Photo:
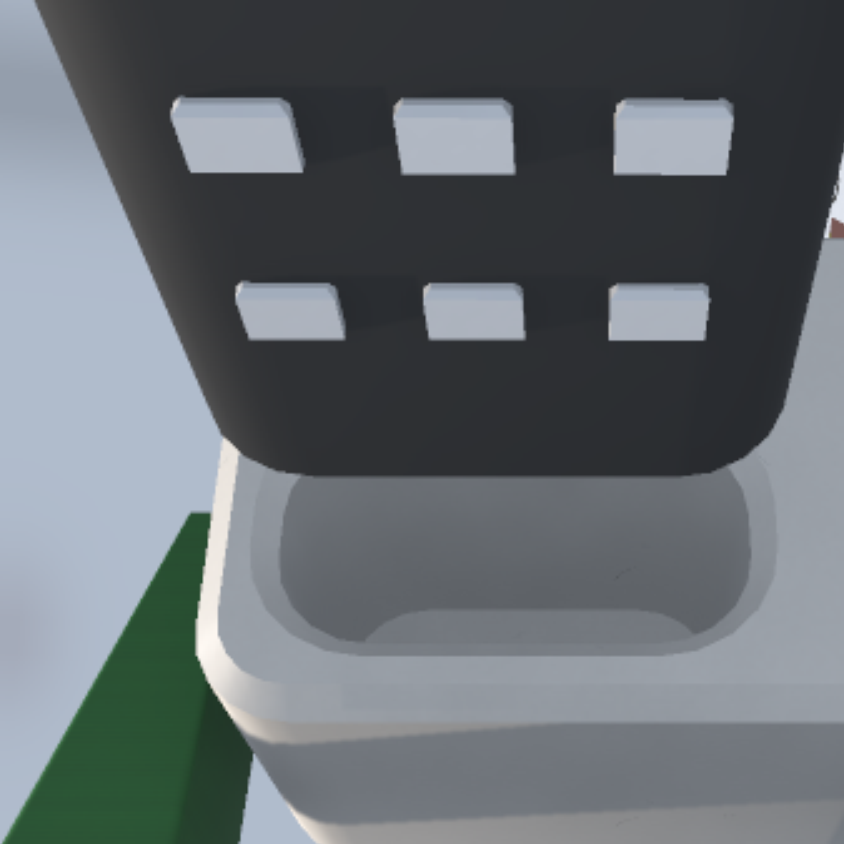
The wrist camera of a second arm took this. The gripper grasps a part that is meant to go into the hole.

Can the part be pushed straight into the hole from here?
Yes. It's lined up and straight, so slide it straight in.

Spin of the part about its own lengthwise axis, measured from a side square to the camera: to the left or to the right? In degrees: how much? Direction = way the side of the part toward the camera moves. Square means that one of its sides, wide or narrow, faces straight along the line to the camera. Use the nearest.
5.9° left

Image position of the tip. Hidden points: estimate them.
(498, 357)

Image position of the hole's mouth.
(514, 523)

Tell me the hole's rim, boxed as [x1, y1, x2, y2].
[275, 421, 752, 633]

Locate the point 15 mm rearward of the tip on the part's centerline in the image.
(484, 195)

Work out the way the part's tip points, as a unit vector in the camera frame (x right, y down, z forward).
[-0.01, 0.44, 0.90]

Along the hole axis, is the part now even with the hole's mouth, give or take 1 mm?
no

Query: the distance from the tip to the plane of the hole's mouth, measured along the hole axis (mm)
22.2

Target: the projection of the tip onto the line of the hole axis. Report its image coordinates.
(497, 356)

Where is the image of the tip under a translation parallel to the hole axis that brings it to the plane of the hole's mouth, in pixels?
(515, 523)

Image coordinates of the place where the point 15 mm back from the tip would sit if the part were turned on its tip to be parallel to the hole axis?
(482, 195)

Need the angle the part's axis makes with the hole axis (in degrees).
0.3
